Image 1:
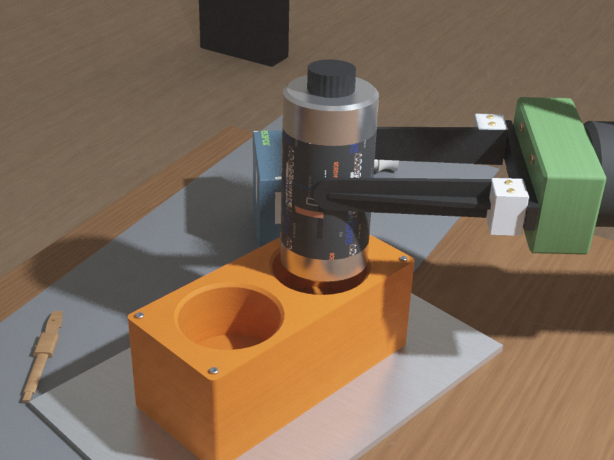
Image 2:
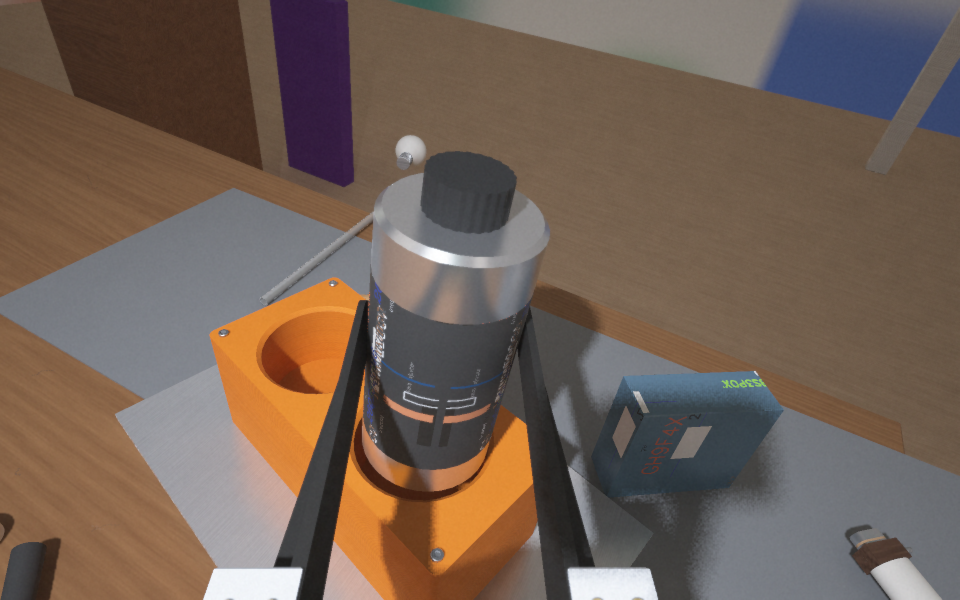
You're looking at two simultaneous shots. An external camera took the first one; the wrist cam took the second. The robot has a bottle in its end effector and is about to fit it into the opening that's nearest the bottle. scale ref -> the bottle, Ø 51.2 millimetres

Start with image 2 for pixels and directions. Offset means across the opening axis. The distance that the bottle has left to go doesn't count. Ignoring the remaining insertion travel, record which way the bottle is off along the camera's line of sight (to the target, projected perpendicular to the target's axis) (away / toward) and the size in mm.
Toward, 2 mm

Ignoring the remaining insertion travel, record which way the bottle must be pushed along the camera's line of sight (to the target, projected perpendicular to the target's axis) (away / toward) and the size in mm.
Away, 2 mm

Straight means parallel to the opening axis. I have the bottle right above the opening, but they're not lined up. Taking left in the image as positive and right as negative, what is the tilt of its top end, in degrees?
-3°

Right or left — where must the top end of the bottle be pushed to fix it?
It must be pushed to the left.

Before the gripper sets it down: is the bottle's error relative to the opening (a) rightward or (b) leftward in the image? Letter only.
a

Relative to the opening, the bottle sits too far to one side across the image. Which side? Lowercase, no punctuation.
right

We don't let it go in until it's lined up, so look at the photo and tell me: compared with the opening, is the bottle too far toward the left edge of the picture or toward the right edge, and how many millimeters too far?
Toward the right edge, 1 mm
